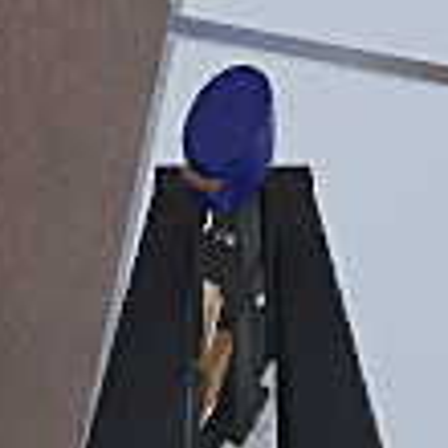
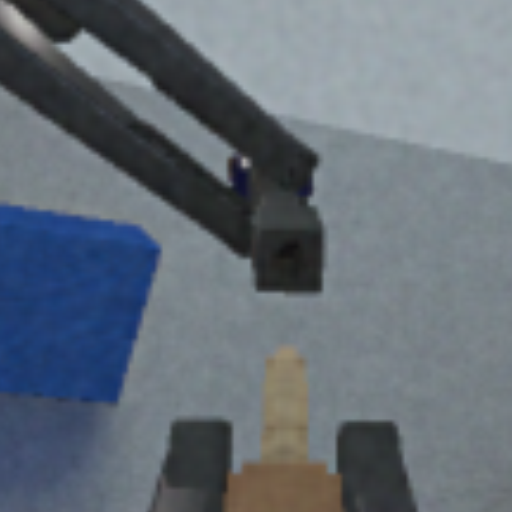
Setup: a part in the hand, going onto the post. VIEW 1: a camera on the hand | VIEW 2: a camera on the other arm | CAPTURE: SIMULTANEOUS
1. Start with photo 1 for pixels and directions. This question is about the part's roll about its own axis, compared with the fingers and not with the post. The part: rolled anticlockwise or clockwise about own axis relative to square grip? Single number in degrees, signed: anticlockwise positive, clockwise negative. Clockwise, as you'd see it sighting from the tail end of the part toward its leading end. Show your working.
Across its leading end, its midline runs from [214, 251] to [269, 278]
Square in the fingers, that would run from [210, 265] to [273, 264]
So it's rolled about 27° clockwise
=> -27
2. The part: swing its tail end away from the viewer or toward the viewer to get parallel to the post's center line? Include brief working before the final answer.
If it were straight, the part would be seen about 20° from end-on
It's seen about 18° from end-on
Its tail end leans 20 - 18 = 2° toward the viewer, so its leading end points away from the viewer
=> away
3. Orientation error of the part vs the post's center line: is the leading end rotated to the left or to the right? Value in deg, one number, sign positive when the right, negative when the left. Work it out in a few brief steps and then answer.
Leading end at [241, 265]
50 mm back along its center line: [230, 145]
If it were straight, that would be at [274, 136]
The difference has a component of 41.4 px to the left
At about 7.89 px/mm, that's 41.4 / 7.89 = 5.2 mm
Its tail end leans asin(5.2 / 50) = 6° that way, so its leading end points to the right
=> 6
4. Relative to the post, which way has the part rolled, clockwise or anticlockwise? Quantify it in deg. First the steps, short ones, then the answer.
Across its leading end, its midline runs from [214, 251] to [269, 278]
Matched to the post, that would run from [214, 250] to [269, 279]
So it's rolled about 2° anticlockwise
=> anticlockwise, 2°
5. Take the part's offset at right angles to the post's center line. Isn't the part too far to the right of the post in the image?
Yes
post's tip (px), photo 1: [205, 296]
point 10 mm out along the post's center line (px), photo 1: [208, 279]
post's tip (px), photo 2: [285, 365]
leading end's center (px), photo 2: [290, 261]
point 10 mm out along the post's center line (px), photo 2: [286, 333]
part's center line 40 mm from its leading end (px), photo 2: [274, 192]
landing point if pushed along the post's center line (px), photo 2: [289, 332]
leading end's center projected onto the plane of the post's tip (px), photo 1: [230, 307]
